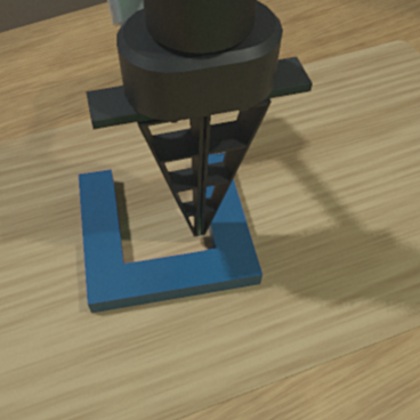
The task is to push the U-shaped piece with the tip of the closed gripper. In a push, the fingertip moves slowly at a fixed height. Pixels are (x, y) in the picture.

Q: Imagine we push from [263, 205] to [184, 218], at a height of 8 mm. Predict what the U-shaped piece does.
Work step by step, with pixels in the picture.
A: In the picture, it goes mostly left.
The center of mass is at [166, 236].
The push's line passes above the center of mass.
Pushing left, above the center of mass, turns it counterclockwise.
Answer: It slides, and turns counterclockwise by about 10° (seen from above).
